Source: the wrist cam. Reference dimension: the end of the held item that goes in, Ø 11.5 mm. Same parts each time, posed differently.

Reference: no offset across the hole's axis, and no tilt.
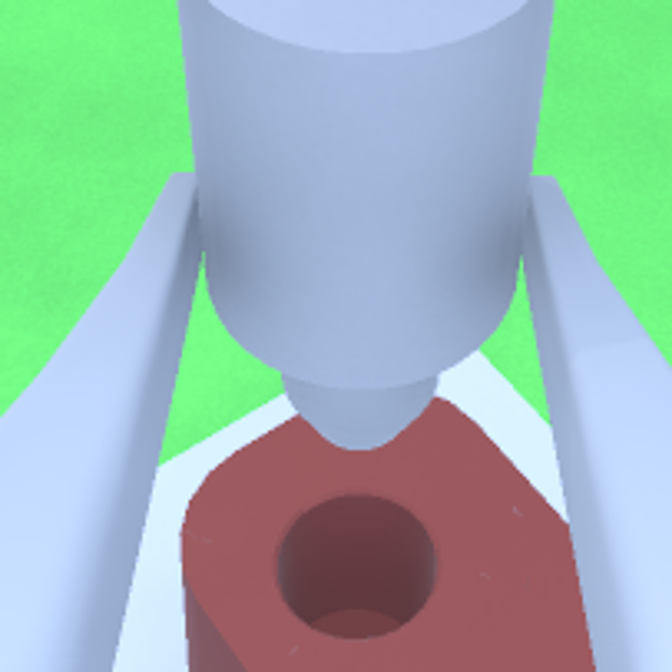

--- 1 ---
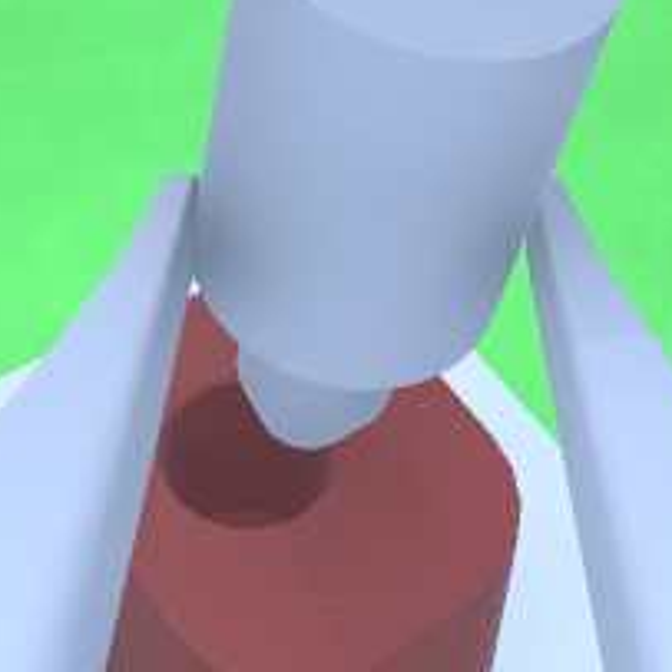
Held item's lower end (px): (304, 408)

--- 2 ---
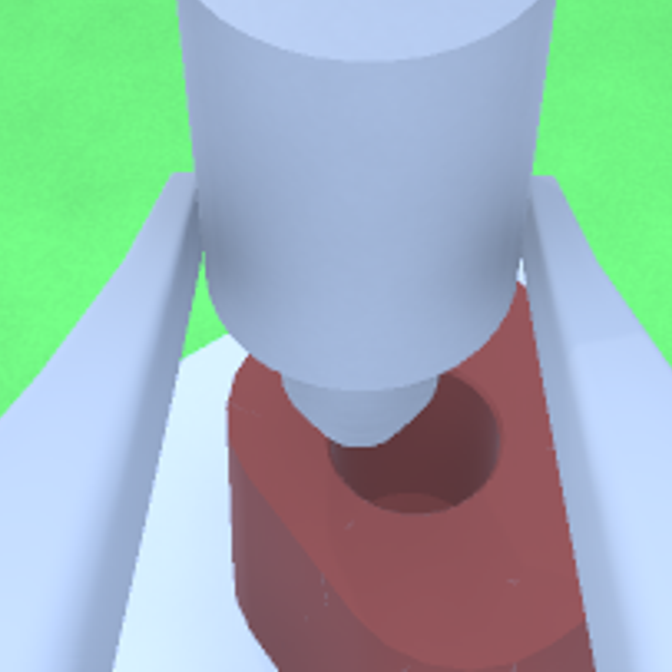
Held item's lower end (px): (359, 407)

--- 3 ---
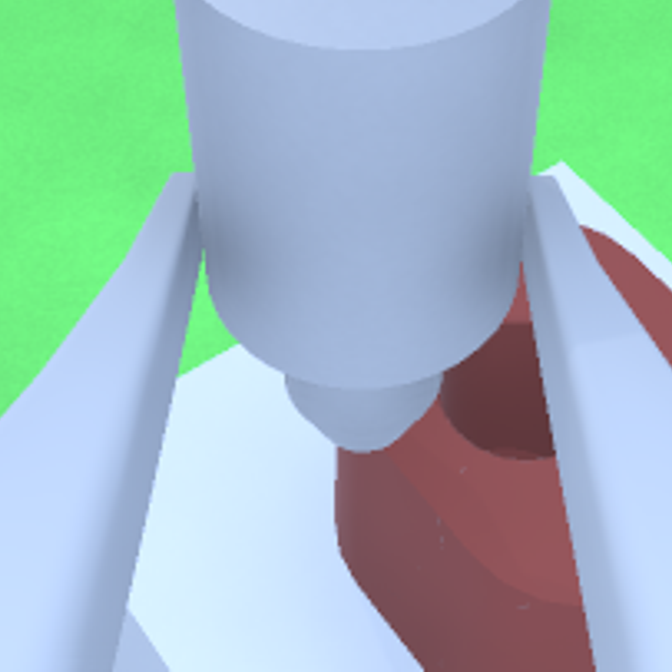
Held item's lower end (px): (363, 412)

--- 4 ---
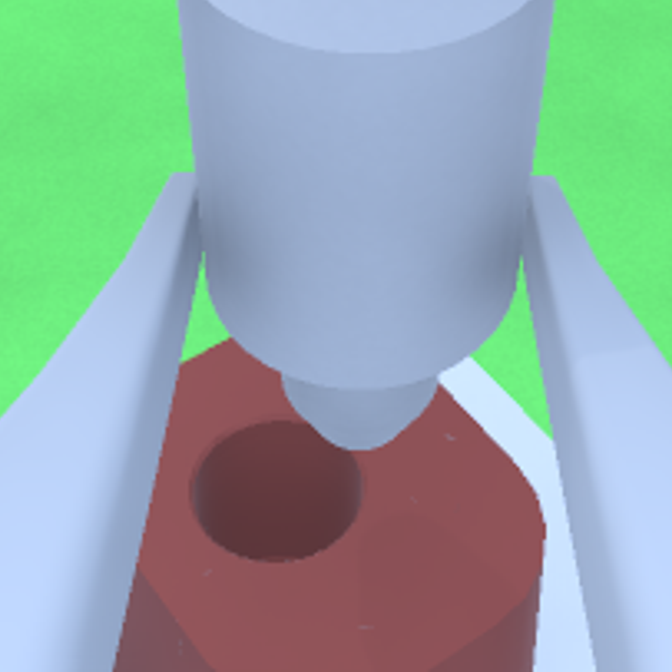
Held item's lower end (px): (359, 410)

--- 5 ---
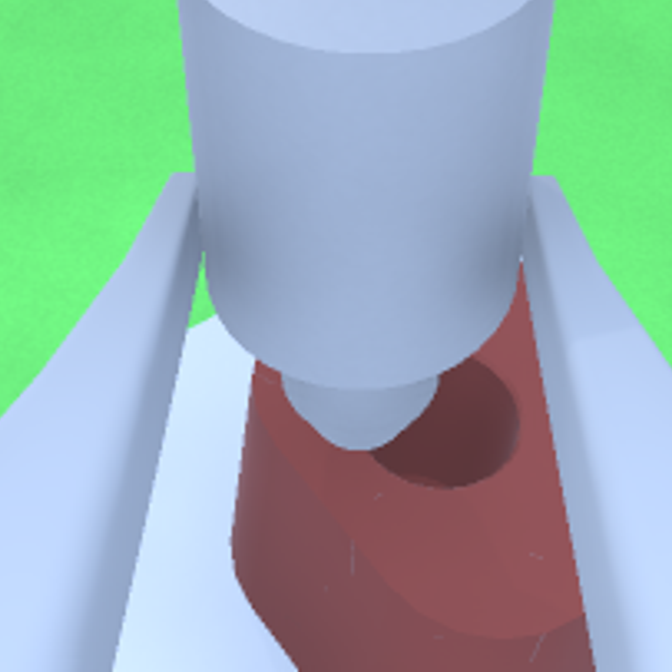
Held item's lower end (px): (359, 410)

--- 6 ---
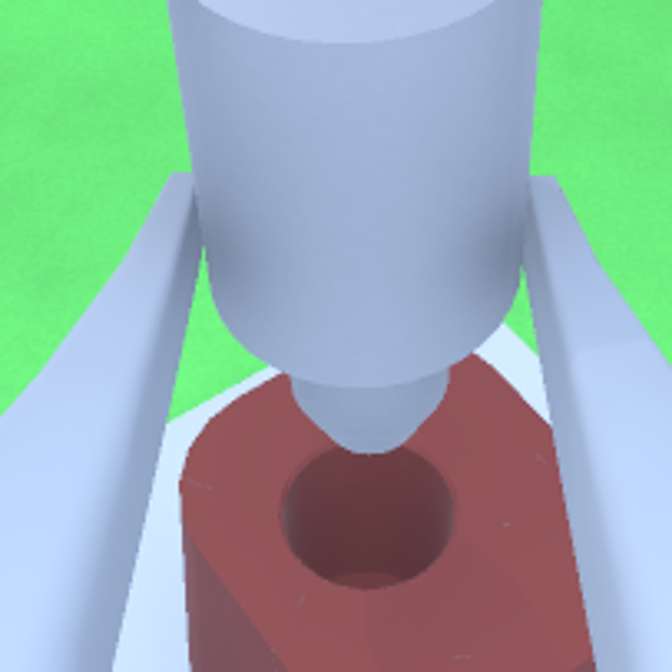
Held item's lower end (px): (371, 415)

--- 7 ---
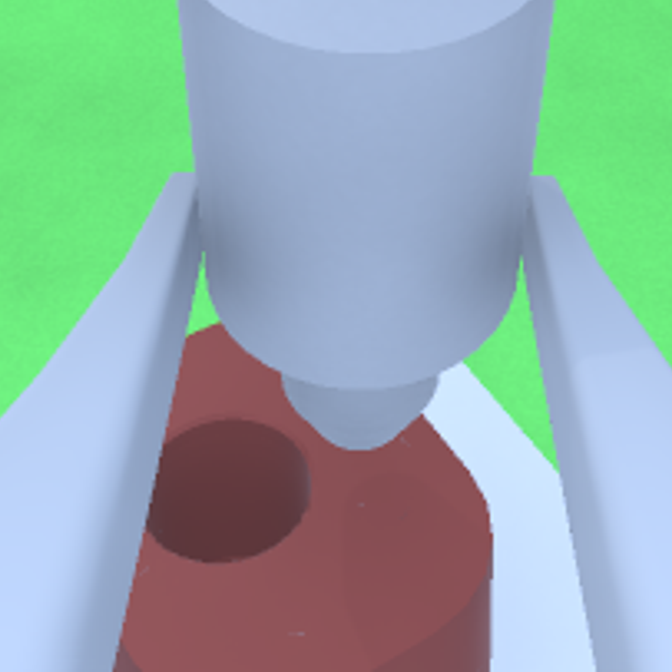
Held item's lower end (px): (359, 410)
